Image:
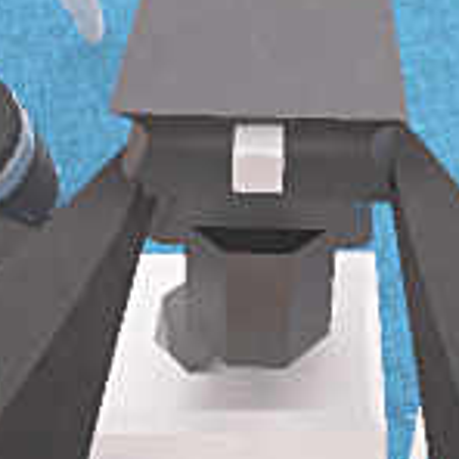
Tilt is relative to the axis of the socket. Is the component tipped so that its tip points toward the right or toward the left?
Its tip points toward the left.
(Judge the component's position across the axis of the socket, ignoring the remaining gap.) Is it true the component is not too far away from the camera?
Yes
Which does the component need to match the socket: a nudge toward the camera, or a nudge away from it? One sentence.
It needs a nudge away from the camera.
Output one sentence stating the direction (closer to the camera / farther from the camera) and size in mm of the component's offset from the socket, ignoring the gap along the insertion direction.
The component is 4.2 mm closer to the camera.
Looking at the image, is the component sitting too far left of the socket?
No
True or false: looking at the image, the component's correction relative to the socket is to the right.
False
